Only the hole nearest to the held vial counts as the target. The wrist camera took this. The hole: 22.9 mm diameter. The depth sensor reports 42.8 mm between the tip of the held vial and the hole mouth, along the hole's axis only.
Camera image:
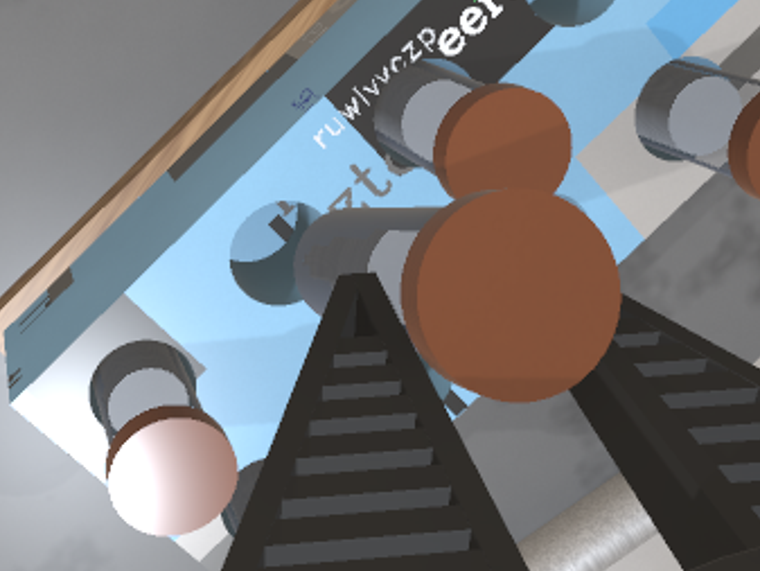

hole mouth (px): (283, 254)
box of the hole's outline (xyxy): [229, 201, 336, 305]
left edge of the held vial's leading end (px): (298, 268)
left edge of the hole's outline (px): (229, 257)
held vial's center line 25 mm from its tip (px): (399, 274)
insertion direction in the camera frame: [-0.17, -0.27, 0.95]
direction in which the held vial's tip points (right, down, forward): [-0.12, 0.01, 0.99]
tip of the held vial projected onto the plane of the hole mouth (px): (280, 197)

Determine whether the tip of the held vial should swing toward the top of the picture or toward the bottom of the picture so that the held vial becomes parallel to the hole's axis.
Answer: up

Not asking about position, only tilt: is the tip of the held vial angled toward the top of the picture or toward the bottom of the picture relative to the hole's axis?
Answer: down

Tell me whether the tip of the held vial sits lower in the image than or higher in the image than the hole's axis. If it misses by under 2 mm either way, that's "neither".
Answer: higher

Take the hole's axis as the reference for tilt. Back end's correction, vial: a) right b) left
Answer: a

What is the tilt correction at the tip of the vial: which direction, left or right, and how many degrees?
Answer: Left, 2°
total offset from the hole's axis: 12 mm
